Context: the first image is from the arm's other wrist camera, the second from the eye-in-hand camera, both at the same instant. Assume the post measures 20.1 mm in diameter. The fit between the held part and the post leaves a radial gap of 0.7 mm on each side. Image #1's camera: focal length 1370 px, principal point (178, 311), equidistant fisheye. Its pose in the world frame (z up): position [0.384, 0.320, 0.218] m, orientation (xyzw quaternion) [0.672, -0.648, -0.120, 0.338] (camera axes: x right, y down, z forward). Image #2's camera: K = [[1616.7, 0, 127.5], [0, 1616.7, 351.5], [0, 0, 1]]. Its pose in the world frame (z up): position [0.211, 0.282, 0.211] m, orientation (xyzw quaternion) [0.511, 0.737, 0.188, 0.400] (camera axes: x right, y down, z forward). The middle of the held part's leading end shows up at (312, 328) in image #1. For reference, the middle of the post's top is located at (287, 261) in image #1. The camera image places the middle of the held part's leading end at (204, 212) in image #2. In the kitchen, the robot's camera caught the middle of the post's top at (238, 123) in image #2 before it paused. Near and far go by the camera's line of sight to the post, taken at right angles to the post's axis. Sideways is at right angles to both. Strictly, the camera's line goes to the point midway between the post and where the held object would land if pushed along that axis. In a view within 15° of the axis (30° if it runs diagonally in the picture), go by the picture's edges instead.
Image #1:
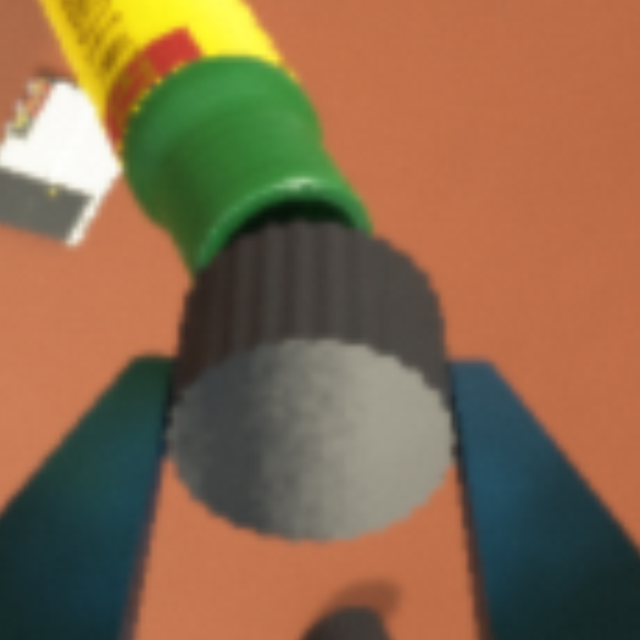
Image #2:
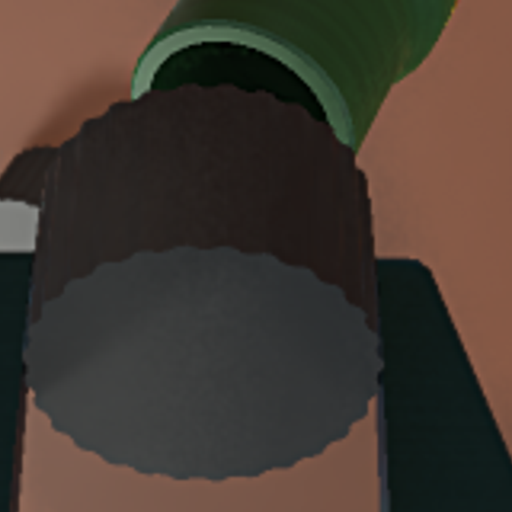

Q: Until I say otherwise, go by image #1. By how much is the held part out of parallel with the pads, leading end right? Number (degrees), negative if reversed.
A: 0
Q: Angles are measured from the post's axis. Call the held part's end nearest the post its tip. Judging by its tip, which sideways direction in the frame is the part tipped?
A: Right
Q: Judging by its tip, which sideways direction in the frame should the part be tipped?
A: Left
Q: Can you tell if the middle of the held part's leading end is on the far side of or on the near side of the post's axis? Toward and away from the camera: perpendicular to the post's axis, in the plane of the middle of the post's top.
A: Near side
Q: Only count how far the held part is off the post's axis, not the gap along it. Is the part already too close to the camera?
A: Yes
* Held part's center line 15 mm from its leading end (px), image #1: (310, 434)
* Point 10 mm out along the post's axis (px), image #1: (320, 319)
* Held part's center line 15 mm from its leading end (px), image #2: (201, 354)
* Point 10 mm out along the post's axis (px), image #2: (194, 198)
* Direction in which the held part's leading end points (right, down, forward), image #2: [0.05, -0.75, 0.66]
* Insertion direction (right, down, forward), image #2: [0.40, -0.69, 0.61]
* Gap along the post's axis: 11.1 mm
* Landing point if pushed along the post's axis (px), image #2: (253, 129)
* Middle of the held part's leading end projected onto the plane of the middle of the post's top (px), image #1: (275, 263)
